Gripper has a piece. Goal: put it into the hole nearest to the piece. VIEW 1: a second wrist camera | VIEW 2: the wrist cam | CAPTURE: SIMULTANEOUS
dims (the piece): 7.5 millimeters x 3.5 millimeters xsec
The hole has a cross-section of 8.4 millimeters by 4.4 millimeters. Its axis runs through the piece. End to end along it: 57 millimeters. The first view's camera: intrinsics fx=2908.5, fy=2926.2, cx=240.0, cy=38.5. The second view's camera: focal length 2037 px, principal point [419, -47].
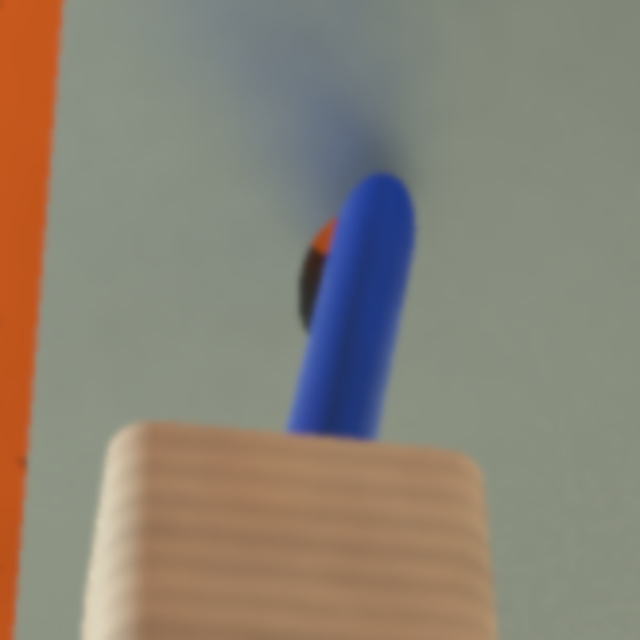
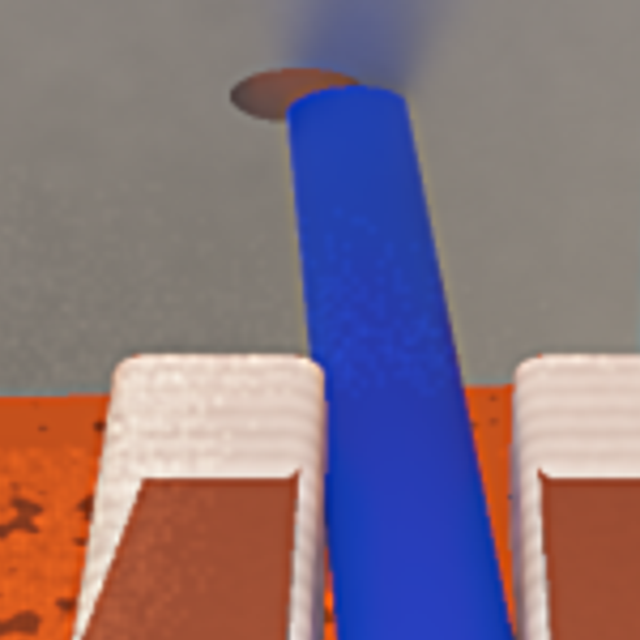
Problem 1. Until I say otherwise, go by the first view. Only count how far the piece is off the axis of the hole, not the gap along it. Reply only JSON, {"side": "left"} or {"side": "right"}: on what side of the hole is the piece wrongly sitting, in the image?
{"side": "right"}

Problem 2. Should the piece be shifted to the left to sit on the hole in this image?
Yes

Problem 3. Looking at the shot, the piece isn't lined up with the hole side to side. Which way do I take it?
Left

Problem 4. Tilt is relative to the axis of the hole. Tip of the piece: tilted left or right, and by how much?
Right by 8.6°

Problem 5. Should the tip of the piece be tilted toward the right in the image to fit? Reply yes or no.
no

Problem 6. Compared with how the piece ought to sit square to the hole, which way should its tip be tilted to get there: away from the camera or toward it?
Toward it

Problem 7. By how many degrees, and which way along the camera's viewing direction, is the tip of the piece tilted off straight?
8.2° away from the camera

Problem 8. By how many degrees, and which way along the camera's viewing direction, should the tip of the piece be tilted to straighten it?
8.2° toward the camera

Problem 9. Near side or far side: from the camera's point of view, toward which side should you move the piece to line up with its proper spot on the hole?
Far side

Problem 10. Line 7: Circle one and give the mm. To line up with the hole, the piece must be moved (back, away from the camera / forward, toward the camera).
Back, away from the camera, 2.8 mm
